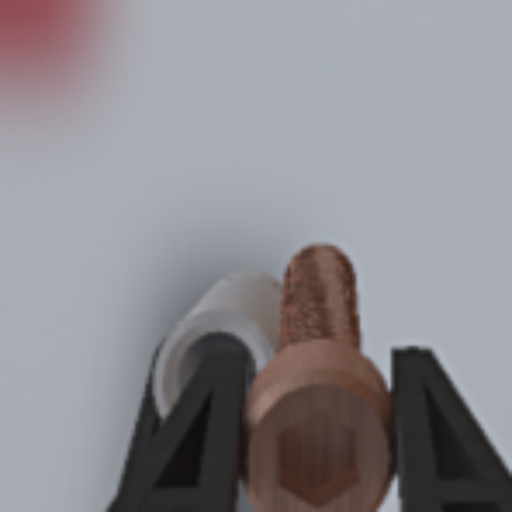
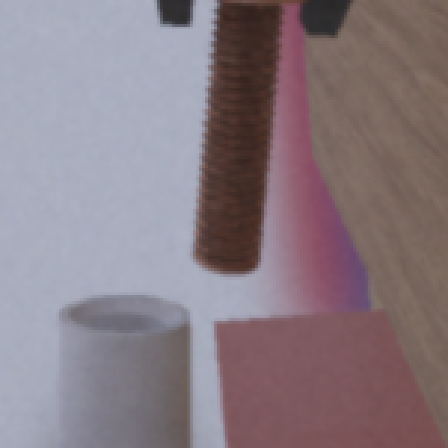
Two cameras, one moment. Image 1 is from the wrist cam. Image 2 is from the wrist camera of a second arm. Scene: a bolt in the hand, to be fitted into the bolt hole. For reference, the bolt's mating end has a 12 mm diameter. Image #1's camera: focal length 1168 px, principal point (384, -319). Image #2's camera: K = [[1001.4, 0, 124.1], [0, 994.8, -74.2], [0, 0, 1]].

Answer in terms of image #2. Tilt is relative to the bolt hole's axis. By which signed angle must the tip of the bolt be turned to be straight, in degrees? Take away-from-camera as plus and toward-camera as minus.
-11°
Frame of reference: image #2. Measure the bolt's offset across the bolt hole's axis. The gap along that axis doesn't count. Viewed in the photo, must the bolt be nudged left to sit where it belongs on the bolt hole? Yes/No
Yes
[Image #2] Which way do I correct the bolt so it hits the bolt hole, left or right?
left
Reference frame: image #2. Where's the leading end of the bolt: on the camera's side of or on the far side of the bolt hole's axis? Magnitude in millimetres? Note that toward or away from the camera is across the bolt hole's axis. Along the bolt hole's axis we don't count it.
15.9 mm to the far side
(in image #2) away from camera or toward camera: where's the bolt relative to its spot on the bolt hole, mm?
away from camera, 15.9 mm
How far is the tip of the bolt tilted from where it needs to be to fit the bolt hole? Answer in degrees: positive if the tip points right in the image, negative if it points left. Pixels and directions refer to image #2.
-5°
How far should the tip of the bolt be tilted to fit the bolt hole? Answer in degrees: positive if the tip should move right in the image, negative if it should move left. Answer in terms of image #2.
+5°
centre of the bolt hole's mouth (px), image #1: (215, 378)
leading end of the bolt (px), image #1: (319, 279)
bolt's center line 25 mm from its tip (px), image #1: (319, 345)
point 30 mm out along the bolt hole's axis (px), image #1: (180, 433)
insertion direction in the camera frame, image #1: [0.02, 0.32, 0.95]
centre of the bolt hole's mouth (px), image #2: (124, 313)
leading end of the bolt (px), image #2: (225, 261)
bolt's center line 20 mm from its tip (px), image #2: (236, 146)
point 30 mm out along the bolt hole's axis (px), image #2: (124, 116)
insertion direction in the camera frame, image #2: [0.00, 1.00, -0.07]
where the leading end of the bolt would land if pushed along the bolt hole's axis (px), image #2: (225, 285)
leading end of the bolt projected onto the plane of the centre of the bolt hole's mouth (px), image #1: (321, 275)
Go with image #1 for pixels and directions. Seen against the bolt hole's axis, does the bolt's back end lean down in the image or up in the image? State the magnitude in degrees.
11° down
